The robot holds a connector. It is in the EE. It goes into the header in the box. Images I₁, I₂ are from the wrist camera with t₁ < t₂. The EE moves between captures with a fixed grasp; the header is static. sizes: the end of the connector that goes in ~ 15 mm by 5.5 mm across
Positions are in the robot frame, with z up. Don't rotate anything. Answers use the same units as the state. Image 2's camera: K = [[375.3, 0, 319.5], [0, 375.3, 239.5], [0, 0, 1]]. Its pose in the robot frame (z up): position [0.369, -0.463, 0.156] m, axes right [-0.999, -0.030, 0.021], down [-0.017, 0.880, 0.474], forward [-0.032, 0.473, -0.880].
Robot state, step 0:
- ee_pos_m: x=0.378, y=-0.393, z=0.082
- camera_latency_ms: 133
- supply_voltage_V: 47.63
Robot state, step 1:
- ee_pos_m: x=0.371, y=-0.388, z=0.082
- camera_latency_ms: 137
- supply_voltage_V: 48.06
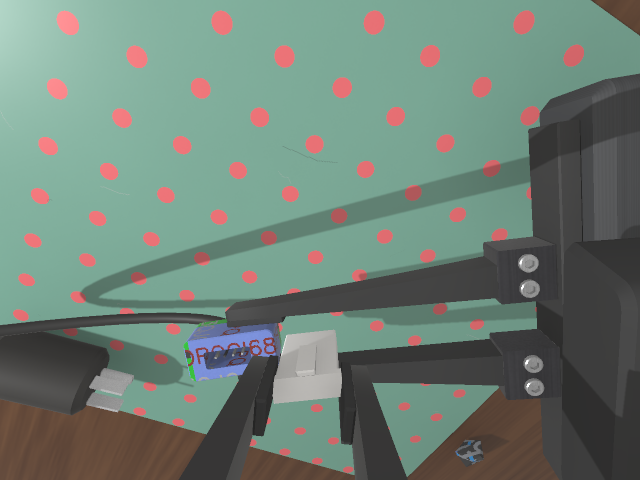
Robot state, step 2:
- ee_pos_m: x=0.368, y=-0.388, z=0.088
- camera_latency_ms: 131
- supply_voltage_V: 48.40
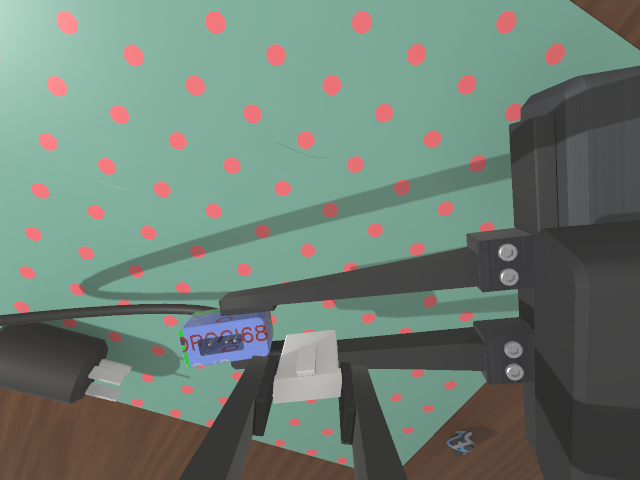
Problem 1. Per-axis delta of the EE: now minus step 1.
x=-0.003, y=0.000, z=0.006
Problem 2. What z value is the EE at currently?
0.088 m
